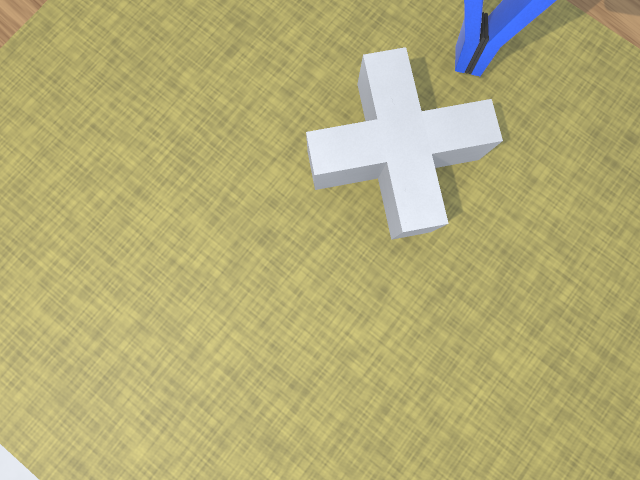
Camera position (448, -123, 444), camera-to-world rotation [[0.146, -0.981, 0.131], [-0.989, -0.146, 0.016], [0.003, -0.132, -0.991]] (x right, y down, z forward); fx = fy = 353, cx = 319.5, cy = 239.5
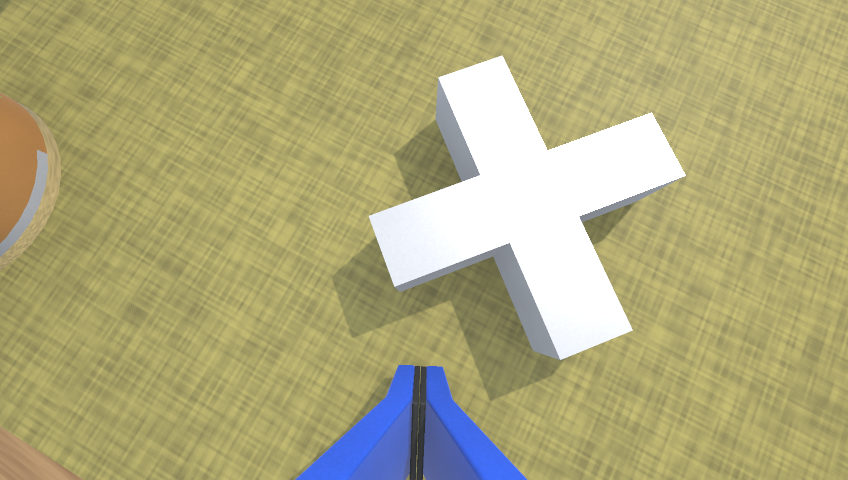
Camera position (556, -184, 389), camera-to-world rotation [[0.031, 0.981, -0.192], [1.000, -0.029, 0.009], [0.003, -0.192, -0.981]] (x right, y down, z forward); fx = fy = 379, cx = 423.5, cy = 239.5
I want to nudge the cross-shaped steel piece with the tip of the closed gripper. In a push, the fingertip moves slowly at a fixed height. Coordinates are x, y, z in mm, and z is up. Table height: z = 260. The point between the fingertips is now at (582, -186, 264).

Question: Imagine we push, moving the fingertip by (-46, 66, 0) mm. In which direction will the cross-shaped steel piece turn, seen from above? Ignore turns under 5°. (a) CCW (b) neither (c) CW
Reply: a

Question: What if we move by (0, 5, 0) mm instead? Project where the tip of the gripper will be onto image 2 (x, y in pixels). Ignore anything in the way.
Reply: (436, 399)

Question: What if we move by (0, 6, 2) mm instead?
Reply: (439, 401)
